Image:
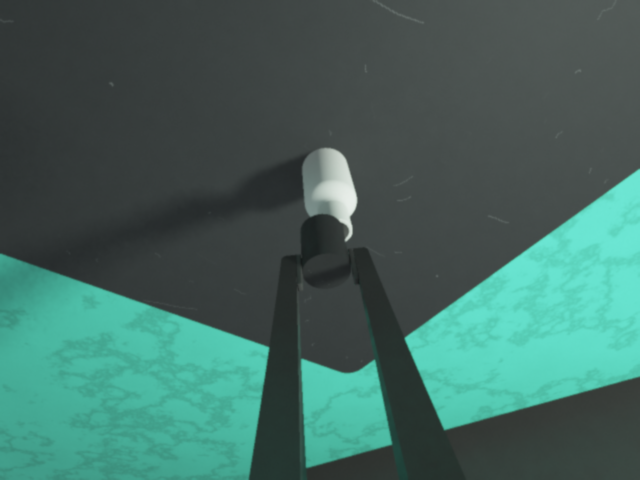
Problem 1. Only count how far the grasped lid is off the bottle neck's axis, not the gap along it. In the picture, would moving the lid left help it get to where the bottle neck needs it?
No
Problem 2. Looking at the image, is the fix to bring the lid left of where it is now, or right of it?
The fix is to bring it right.
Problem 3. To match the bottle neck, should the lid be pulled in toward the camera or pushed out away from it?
Pushed out
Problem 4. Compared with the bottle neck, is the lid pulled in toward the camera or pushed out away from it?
Pulled in
